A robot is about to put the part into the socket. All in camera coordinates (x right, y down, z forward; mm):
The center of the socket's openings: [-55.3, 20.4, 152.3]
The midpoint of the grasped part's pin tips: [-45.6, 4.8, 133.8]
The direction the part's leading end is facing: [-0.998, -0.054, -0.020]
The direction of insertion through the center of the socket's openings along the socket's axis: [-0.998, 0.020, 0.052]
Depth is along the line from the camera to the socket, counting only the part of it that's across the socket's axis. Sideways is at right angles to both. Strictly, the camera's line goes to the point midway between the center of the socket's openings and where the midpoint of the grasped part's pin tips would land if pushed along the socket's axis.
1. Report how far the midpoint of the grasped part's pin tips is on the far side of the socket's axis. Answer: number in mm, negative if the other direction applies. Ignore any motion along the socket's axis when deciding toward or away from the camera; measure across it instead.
-19
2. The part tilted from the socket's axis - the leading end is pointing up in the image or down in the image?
up
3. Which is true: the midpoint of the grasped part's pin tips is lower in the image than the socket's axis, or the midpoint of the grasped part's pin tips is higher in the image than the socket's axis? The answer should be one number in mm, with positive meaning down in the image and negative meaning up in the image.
-14
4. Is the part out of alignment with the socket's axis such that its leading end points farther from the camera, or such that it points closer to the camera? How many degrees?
4° closer
